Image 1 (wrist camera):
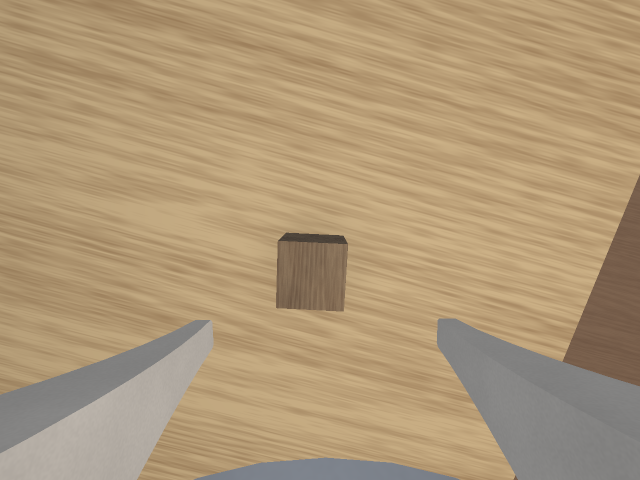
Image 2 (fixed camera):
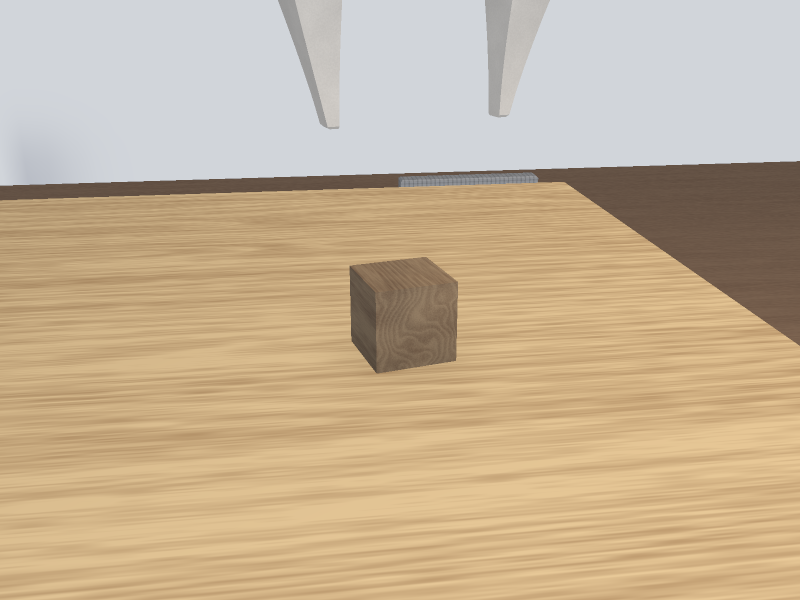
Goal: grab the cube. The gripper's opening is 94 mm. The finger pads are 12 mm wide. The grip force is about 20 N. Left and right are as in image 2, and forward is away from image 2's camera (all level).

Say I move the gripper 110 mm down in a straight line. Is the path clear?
Yes.
